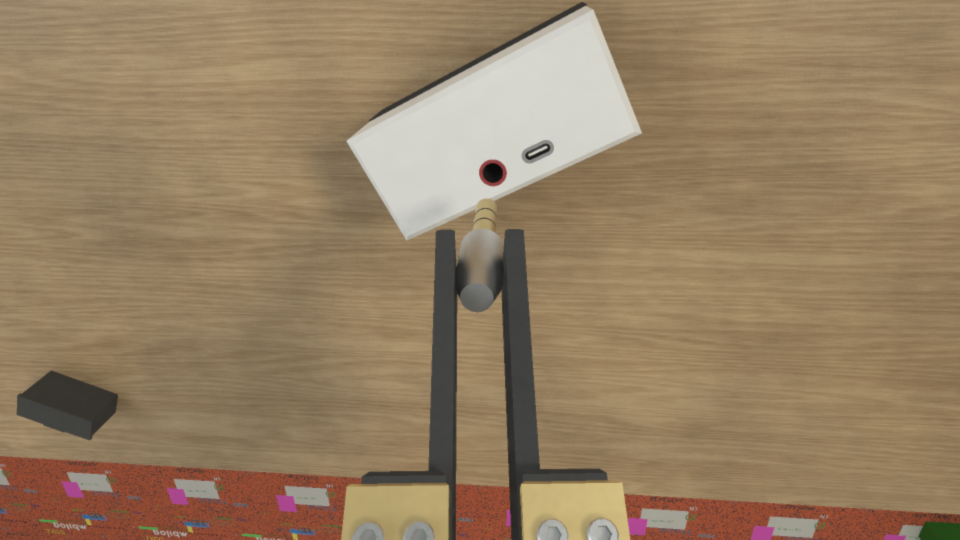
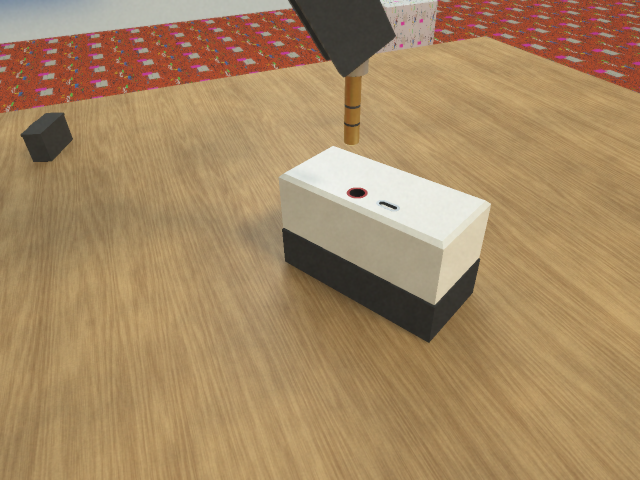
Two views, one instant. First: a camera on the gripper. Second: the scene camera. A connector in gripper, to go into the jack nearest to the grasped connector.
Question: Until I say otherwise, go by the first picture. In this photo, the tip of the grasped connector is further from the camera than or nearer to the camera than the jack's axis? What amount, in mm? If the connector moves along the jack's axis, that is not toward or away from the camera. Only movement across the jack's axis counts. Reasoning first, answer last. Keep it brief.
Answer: The first picture: tip at (486, 207), jack at (492, 173)
The second picture: tip at (351, 143), jack at (357, 192)
Let g be the gap along the axis, d the offset away from the first picture's camera, and s the offset to the right in the first picture
s ≈ 0.5 mm
In the first picture it looks 10.3 mm out along the axis: 0.3 g + 0.95 d = 10.3
In the second picture it looks 20.4 mm out along the axis: 0.85 g - 0.13 d - 0.51 s = 20.4
Solving: g = 24.8 mm, d = 3.0 mm
Answer: Further, 3.0 mm
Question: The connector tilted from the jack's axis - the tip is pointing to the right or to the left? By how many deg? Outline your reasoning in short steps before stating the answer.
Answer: Tip at (486, 207)
50 mm back along its center line: (478, 286)
If it were straight, that would be at (468, 285)
The difference has a component of 9.0 px to the right
At about 4.47 px/mm, that's 9.0 / 4.47 = 2.0 mm
Its back end leans asin(2.0 / 50) = 2° that way, so its tip points to the left
Answer: Left, 2°
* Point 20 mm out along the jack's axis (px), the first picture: (488, 192)
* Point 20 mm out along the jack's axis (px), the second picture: (358, 152)
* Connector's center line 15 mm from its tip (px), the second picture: (352, 109)
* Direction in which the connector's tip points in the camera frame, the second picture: [0.02, 0.77, 0.64]
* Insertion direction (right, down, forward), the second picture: [0.03, 0.79, 0.61]
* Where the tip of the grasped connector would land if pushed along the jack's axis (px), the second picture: (350, 194)
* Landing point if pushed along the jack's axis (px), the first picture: (492, 181)
